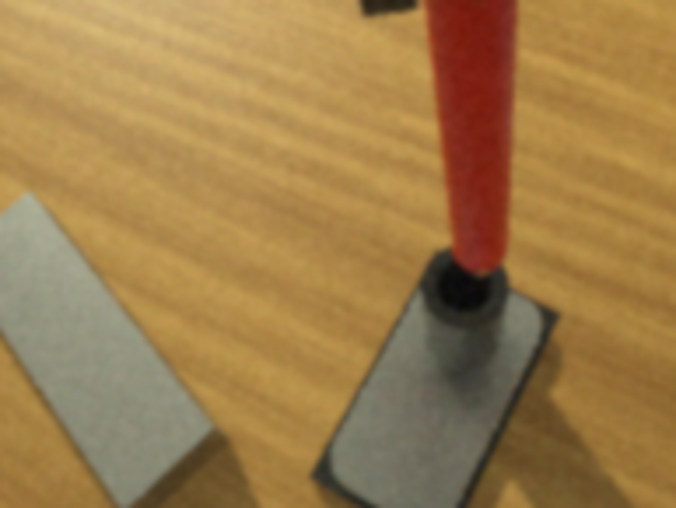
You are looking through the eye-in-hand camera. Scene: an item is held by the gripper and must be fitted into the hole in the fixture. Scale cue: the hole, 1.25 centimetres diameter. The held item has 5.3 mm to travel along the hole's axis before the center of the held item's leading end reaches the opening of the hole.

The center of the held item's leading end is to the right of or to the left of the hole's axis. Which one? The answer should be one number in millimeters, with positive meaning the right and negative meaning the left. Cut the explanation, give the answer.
+3.4
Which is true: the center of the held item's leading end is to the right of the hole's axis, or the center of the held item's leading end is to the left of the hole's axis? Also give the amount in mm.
3.4 mm right
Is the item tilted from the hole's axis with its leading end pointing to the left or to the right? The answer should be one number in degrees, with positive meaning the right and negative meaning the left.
+2
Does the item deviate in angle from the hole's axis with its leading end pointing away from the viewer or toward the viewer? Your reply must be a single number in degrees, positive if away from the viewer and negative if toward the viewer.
0
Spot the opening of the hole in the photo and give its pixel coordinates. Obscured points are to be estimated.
[465, 285]
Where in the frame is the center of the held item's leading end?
[481, 274]
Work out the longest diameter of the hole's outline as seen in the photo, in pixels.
56
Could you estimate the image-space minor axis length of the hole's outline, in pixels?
53
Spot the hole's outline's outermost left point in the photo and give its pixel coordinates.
[437, 282]
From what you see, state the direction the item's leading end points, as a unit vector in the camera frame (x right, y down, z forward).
[0.11, 0.46, 0.88]
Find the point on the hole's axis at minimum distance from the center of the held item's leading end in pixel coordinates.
[465, 278]
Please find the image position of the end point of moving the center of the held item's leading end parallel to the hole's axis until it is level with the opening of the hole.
[480, 282]
